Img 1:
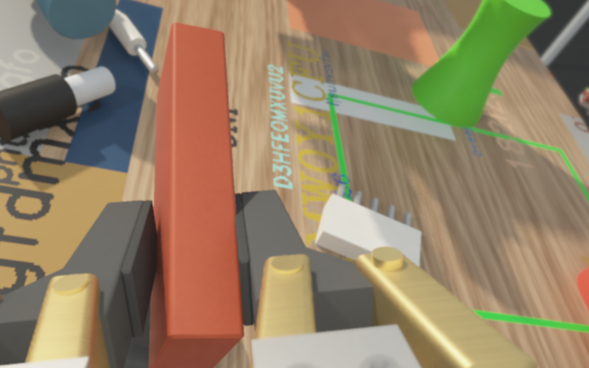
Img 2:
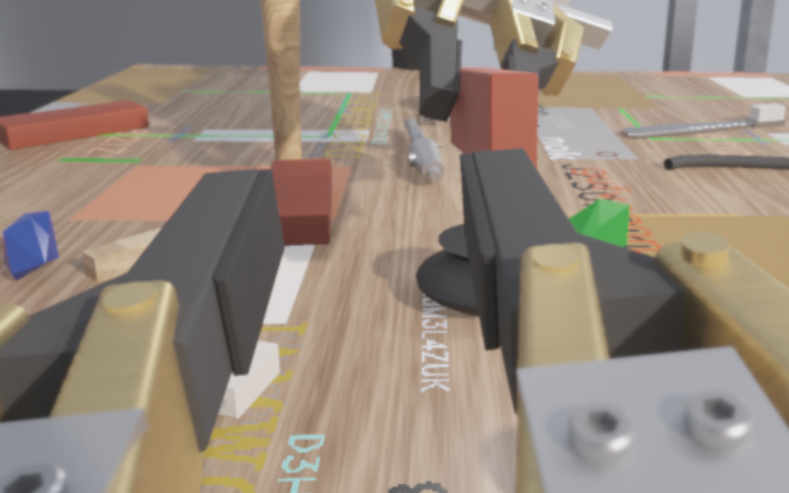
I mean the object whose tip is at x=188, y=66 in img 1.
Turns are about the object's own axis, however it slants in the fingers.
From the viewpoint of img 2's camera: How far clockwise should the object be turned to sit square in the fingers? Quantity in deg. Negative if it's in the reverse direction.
17
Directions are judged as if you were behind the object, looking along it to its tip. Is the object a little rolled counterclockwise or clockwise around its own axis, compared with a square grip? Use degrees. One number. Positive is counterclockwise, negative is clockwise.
-17
